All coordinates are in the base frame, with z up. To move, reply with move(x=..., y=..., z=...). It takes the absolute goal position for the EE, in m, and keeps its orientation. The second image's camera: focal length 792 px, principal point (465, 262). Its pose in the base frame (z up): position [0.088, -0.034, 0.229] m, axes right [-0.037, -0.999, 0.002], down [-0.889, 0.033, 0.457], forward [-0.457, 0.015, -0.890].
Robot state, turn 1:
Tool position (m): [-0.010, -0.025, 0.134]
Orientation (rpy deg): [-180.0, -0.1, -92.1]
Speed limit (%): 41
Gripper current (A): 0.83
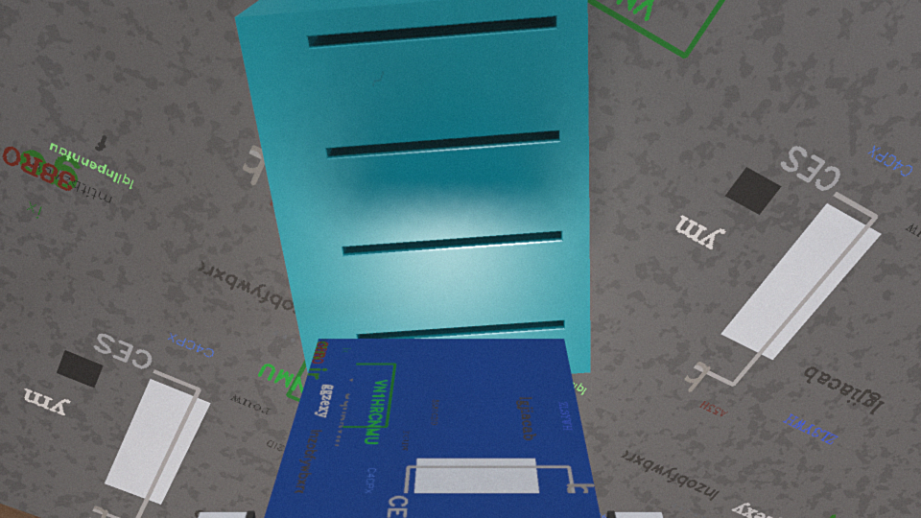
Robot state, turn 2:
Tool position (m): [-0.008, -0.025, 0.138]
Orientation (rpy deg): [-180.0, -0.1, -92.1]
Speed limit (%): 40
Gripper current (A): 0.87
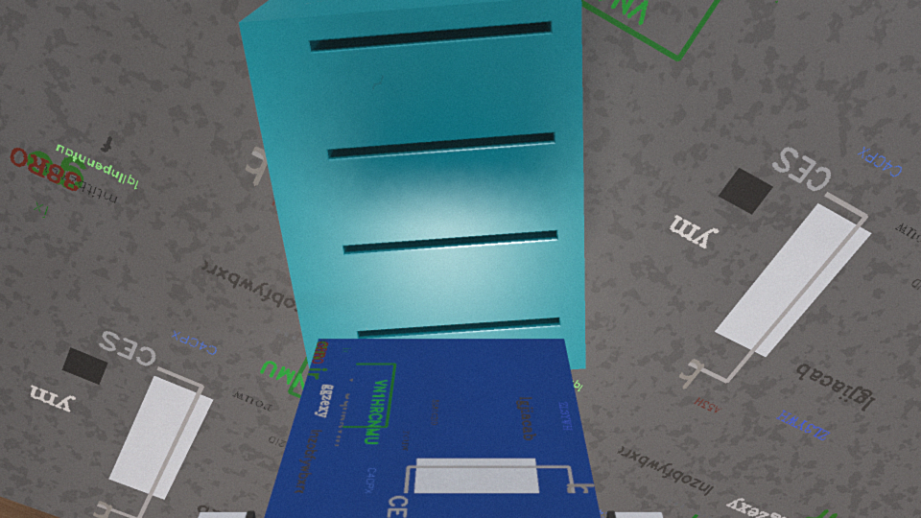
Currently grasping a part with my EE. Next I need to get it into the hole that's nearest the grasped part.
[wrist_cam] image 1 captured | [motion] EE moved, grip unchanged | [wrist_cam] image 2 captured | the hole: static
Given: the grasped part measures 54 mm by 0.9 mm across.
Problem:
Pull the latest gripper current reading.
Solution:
0.87 A
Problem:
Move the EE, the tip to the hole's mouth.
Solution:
move(x=-0.003, y=-0.027, z=0.100)
